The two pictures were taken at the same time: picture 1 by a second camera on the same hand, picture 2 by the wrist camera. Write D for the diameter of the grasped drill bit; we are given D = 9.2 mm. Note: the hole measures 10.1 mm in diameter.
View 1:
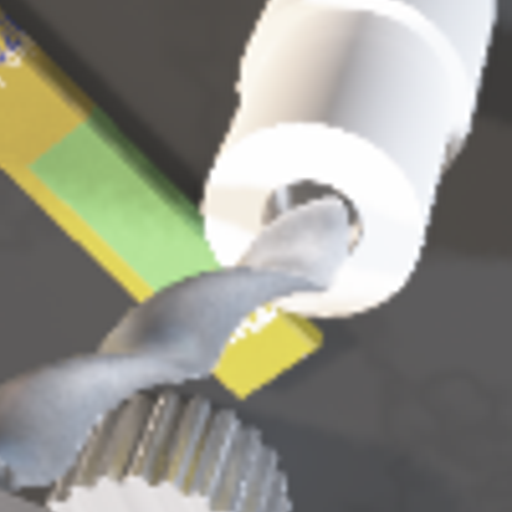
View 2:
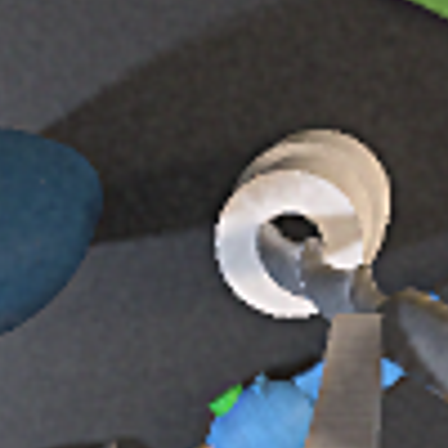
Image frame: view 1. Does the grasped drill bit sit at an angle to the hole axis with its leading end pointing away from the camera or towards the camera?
Away

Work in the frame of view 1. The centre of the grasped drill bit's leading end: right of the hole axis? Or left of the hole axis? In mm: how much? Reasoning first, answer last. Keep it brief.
Leading end at (332, 236), hole at (312, 223)
Gap along the axis ≈ 1.1 mm
Pushed straight in, it lands at (334, 230)
Its miss has a component of 23.4 px right
Scale that way ≈ 9.49 px/mm
Offset = 23.4 / 9.49 = 2.5 mm
Answer: Right, 2.5 mm

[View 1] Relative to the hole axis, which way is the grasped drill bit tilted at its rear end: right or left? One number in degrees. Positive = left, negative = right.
22
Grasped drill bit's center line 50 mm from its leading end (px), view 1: (42, 424)
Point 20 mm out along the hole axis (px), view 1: (276, 329)
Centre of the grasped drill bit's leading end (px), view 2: (273, 247)
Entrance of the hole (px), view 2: (289, 244)
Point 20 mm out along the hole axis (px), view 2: (275, 265)
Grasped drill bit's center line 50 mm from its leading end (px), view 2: (377, 310)
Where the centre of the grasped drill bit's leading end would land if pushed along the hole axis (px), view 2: (274, 246)

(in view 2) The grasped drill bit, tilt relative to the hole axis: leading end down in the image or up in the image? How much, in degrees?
Up, 1 degree

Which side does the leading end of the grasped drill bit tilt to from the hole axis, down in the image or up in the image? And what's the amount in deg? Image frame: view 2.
Up, 1 degree
